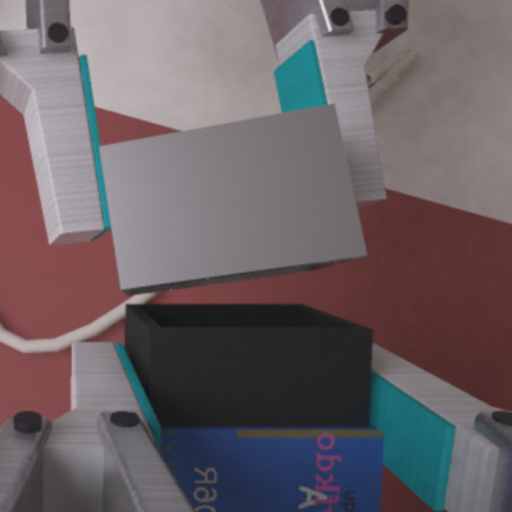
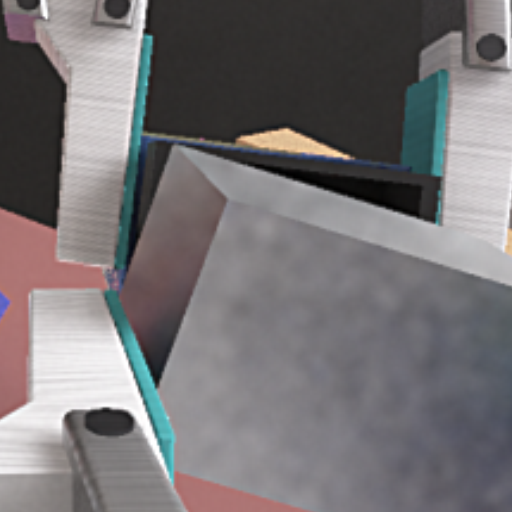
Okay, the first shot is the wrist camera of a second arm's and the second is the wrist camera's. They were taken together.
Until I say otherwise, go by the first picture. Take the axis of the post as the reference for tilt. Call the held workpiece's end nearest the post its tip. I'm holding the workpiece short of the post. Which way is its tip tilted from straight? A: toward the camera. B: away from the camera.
A
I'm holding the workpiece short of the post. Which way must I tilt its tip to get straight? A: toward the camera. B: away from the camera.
B
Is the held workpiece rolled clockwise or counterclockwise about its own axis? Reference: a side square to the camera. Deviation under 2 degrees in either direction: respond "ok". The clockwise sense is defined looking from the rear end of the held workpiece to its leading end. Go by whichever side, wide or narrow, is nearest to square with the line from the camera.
Counterclockwise
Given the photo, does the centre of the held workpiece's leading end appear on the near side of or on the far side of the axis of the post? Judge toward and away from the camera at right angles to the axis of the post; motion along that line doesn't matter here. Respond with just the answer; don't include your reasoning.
Far side
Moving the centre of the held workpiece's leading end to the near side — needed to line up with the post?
Yes
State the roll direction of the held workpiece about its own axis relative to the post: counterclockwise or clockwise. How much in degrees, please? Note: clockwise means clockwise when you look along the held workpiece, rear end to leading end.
10 degrees clockwise
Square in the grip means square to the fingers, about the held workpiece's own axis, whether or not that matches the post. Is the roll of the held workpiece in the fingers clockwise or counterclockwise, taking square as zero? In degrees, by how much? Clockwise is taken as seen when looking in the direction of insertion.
18 degrees clockwise
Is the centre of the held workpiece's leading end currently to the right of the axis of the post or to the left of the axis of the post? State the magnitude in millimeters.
2 mm left
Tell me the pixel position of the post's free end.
(234,315)
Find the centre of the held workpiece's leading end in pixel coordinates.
(227,279)
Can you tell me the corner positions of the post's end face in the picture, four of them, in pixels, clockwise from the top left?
(125,304), (302,304), (373,329), (150,329)
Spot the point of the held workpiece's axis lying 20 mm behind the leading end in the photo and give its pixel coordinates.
(212,194)
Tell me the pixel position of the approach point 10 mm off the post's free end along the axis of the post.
(236,269)
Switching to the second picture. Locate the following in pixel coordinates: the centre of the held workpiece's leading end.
(287,295)
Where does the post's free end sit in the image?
(285,250)
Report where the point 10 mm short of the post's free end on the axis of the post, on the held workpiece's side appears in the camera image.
(300,256)
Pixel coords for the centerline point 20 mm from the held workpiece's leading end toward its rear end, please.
(336,351)
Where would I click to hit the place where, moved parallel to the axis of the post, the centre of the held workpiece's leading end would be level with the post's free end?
(278,289)
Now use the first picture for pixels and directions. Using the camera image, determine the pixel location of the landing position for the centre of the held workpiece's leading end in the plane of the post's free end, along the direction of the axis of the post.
(227,310)
